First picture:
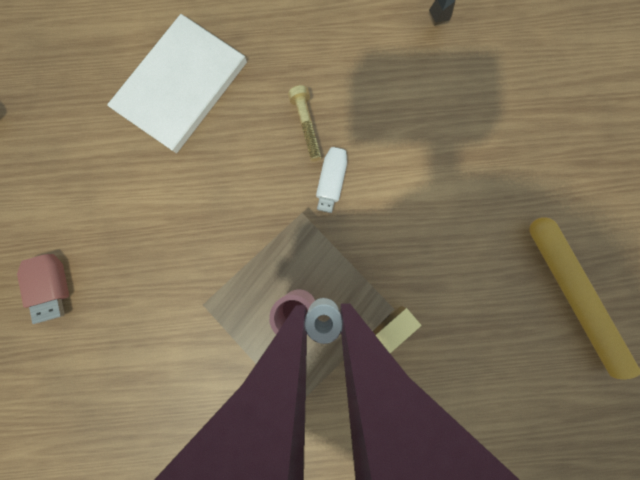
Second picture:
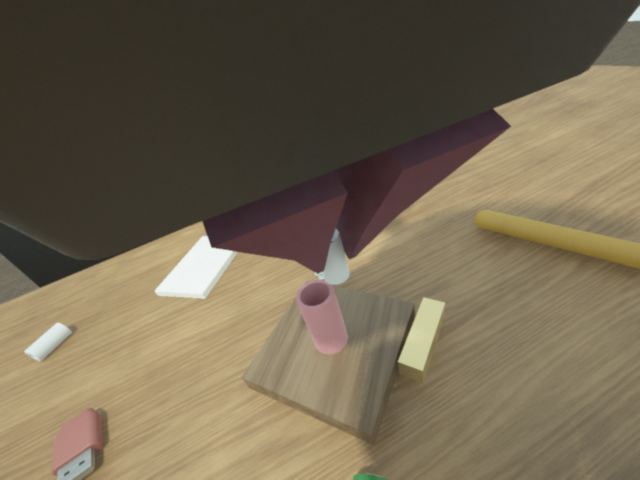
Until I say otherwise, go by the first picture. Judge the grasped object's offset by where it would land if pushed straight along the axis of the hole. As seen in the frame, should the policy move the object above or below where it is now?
Below
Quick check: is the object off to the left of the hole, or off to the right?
It's off to the right.
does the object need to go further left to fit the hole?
yes
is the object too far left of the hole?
no
